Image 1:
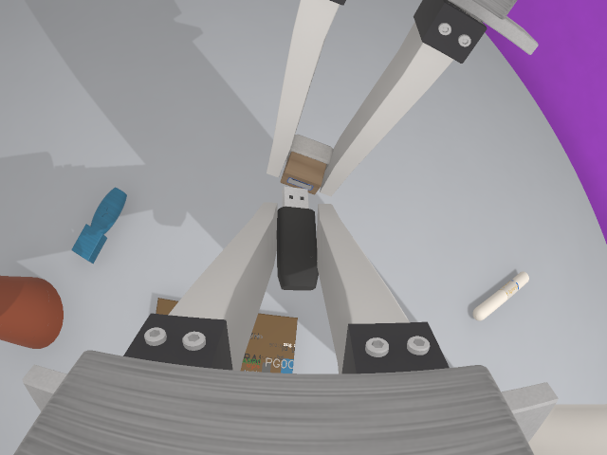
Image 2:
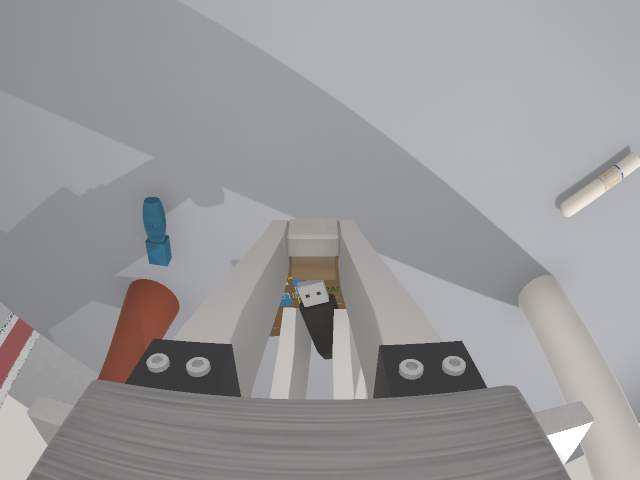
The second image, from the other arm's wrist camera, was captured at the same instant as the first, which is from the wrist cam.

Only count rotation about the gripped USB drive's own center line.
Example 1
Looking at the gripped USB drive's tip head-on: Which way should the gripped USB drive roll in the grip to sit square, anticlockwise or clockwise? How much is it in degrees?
18° clockwise
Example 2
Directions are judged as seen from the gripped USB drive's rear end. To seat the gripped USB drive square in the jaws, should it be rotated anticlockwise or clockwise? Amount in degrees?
18° anticlockwise
